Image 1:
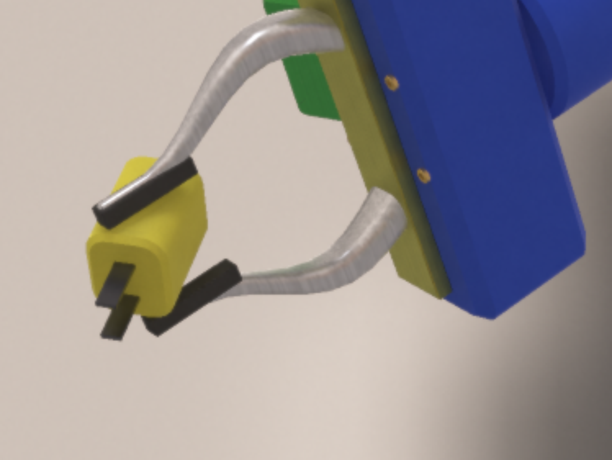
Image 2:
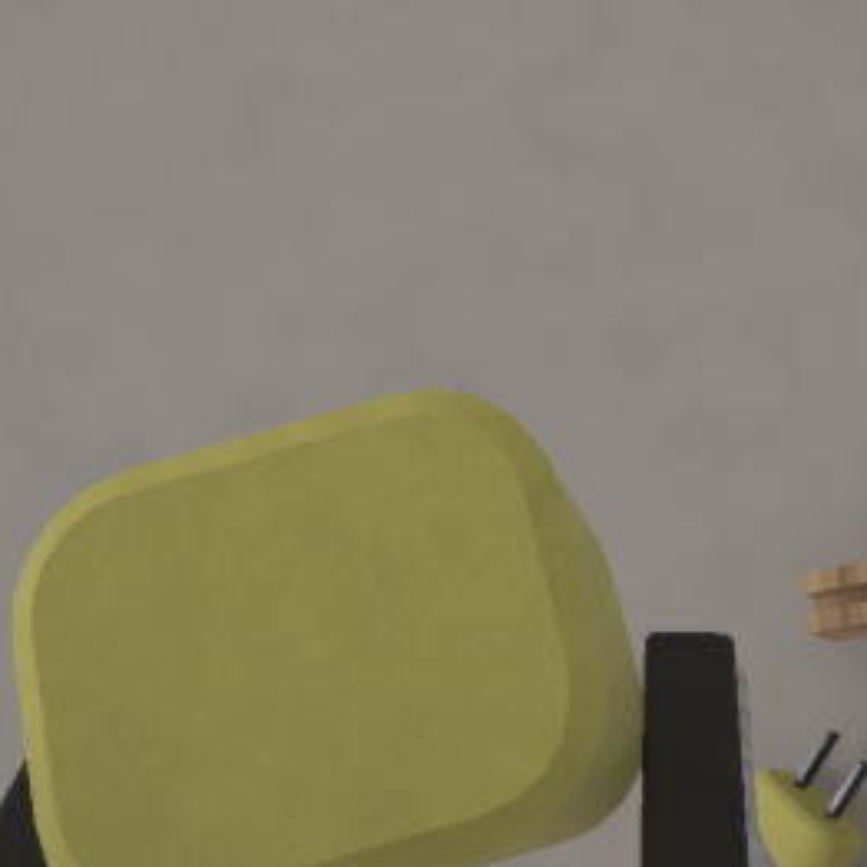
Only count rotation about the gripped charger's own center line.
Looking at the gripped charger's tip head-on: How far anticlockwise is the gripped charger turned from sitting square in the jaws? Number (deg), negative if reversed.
-17
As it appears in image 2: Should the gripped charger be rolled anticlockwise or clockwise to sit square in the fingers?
Clockwise
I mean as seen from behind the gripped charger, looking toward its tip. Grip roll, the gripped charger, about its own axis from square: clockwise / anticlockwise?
Anticlockwise
